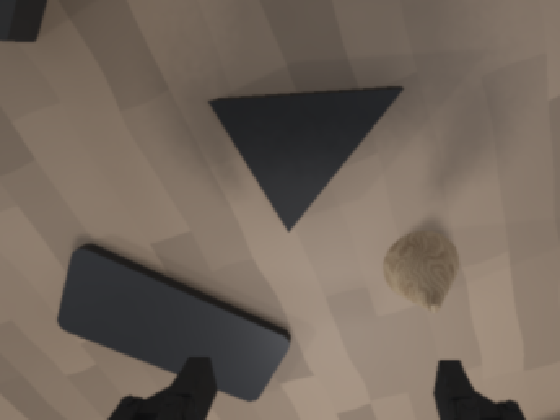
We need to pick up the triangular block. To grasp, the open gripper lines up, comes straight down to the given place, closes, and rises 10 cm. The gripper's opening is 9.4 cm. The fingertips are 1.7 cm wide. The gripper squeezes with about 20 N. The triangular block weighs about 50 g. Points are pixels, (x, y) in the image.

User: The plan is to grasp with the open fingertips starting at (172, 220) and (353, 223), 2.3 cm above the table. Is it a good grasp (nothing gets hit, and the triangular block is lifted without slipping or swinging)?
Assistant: No
